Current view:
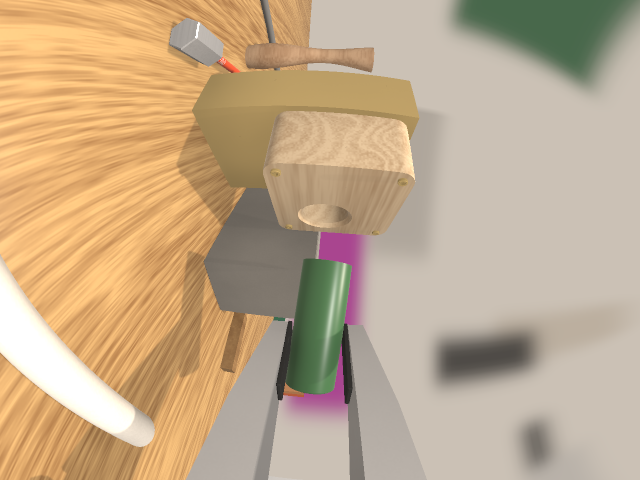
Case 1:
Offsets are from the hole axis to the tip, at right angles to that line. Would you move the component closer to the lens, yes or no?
No
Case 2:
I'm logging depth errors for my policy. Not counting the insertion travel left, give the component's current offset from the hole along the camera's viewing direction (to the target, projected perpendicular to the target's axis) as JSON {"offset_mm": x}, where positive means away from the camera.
{"offset_mm": -6}
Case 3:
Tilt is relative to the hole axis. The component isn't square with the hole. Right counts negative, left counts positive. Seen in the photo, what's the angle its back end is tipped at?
4°
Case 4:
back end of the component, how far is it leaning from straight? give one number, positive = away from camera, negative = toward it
+8°
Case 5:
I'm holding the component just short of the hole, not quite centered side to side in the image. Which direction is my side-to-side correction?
Leftward.
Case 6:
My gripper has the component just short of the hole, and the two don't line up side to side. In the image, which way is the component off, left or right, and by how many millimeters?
Right, 3 mm
